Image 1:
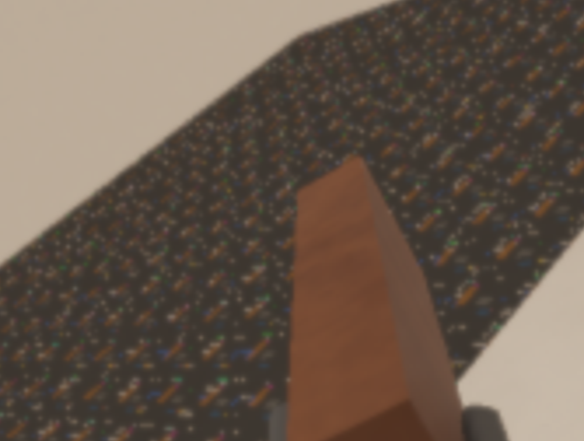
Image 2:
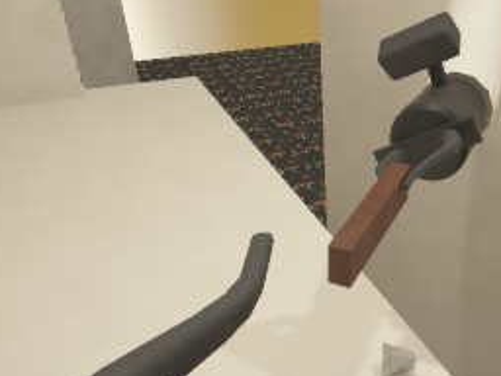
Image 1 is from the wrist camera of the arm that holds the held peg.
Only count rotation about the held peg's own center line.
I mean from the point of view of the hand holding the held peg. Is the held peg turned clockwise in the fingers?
No
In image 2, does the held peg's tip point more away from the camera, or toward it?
Toward
